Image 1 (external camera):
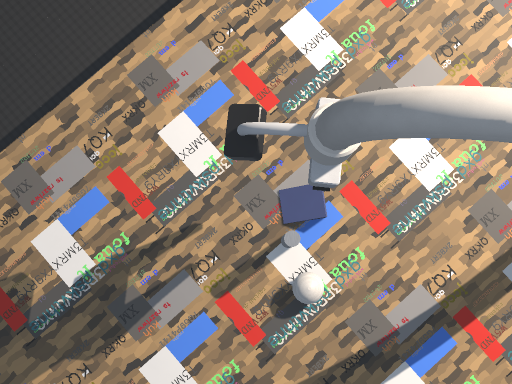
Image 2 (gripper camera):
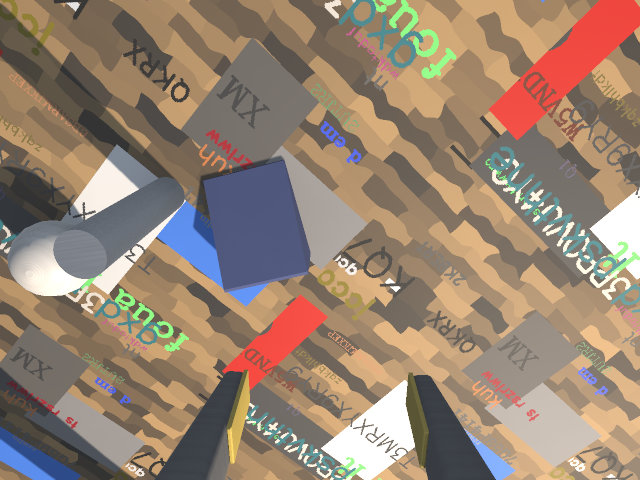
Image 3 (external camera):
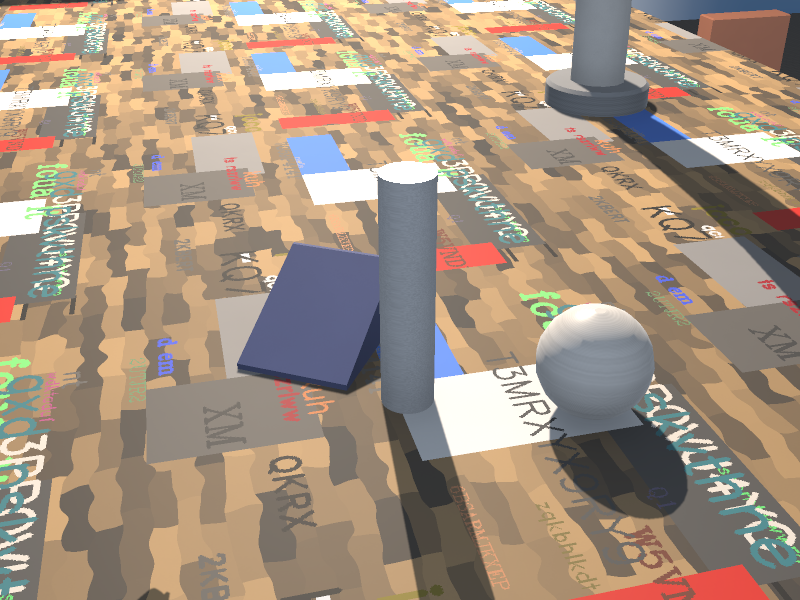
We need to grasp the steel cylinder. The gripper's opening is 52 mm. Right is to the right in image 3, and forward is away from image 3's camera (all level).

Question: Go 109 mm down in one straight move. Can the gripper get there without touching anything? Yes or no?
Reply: Yes
